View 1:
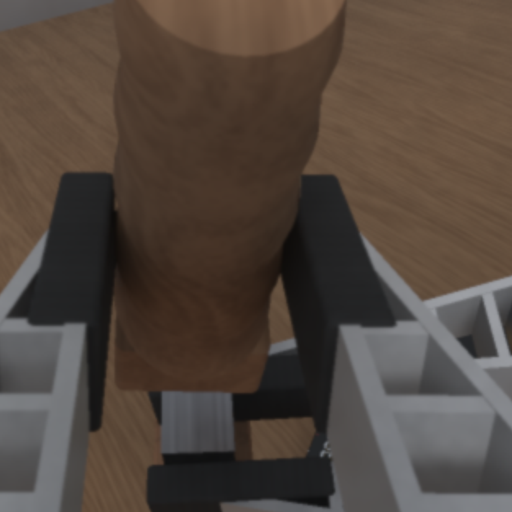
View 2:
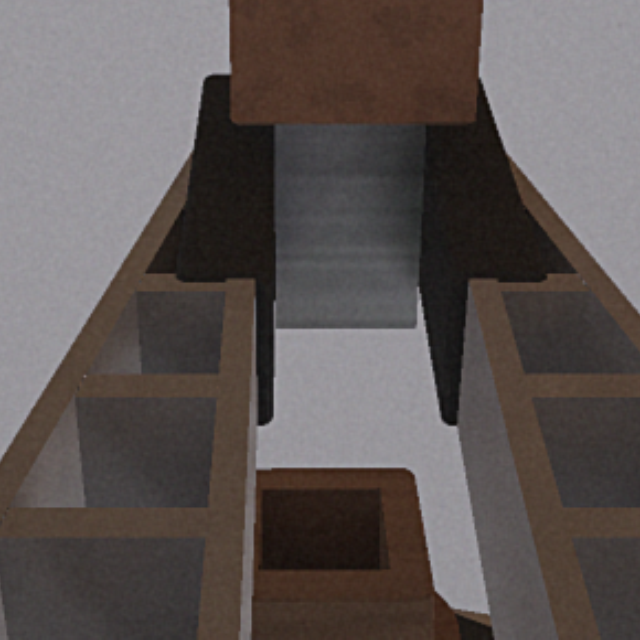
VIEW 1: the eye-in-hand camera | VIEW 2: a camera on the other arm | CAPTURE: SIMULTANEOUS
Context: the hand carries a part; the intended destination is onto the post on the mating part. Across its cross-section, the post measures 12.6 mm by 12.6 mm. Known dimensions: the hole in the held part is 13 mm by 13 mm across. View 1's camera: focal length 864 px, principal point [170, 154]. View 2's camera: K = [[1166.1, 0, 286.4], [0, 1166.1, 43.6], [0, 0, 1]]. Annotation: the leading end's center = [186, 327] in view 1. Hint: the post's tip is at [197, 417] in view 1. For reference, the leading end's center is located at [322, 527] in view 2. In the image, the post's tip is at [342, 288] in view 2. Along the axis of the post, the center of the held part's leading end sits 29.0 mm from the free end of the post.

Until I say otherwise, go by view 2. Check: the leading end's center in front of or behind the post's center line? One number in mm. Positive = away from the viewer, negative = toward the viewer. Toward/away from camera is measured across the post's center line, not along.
0
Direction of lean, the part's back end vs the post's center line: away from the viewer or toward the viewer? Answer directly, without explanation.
toward
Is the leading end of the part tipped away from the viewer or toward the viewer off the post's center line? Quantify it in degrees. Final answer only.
away, 7°
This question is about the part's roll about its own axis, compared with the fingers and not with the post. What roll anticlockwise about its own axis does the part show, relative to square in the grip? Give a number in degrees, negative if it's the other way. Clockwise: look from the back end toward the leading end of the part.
0
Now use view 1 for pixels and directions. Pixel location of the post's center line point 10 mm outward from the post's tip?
[193, 392]
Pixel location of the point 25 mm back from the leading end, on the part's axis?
[198, 233]
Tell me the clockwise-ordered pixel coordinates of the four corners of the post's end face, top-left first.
[161, 385], [230, 383], [234, 451], [161, 453]
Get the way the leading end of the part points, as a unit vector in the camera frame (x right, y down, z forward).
[-0.05, 0.64, 0.76]
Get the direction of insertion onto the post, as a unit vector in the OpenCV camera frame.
[0.08, 0.65, 0.76]
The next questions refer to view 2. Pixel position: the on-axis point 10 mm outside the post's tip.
[341, 376]
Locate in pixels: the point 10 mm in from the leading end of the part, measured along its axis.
[322, 609]
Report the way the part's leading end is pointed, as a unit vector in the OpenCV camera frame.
[-0.01, -0.97, -0.25]
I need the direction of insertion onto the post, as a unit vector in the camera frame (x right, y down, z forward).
[0.00, -0.93, -0.37]
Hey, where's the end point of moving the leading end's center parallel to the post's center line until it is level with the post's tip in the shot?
[326, 289]
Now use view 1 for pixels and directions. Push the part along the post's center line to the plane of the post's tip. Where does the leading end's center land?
[196, 408]
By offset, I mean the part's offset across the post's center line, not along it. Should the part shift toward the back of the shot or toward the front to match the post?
Toward the front
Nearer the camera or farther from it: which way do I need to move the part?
Nearer the camera.
